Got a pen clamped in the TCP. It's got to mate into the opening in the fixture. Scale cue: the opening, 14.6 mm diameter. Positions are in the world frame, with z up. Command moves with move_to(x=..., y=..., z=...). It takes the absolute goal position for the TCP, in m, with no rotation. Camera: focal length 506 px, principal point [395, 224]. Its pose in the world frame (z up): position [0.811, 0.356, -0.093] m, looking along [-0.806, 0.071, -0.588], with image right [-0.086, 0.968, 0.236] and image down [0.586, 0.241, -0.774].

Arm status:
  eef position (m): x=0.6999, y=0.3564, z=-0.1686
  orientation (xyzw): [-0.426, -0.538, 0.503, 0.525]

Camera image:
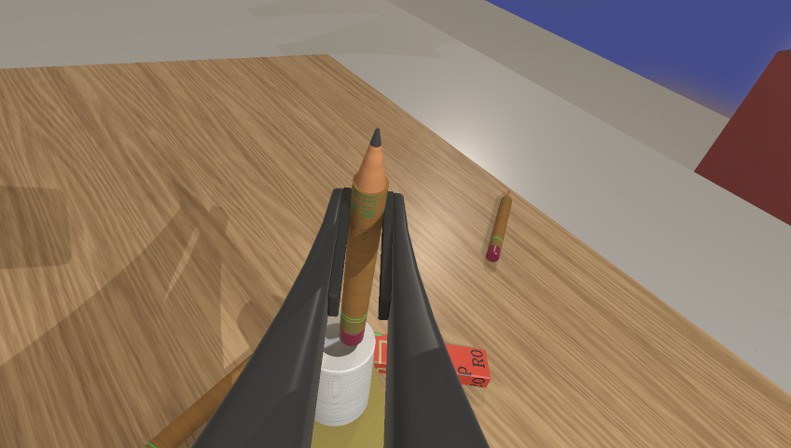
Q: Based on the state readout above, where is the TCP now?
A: x=0.6999, y=0.3564, z=-0.1686

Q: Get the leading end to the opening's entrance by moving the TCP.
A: move_to(x=0.7001, y=0.3522, z=-0.1716)
